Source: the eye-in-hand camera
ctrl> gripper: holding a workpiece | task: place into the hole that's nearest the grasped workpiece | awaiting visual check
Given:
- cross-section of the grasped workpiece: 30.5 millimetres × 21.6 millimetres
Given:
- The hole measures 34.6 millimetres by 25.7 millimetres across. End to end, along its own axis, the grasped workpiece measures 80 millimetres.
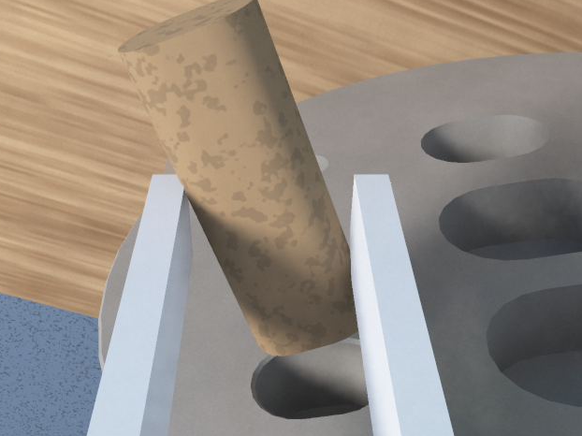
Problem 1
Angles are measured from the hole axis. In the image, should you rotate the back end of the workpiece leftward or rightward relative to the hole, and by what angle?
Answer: Rightward, 10.5°
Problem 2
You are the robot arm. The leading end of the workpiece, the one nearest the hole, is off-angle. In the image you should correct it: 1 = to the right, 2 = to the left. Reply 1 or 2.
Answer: 2
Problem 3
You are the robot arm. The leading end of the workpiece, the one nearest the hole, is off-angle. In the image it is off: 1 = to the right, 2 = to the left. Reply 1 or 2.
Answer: 1
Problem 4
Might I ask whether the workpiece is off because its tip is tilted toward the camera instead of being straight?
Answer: Yes
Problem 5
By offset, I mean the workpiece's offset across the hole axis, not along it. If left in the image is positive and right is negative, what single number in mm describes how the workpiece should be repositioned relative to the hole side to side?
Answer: +1 mm
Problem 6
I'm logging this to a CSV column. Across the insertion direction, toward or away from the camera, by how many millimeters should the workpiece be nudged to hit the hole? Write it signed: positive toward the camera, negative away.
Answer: 4
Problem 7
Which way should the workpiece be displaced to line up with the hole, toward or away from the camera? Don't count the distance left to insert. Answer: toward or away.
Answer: toward
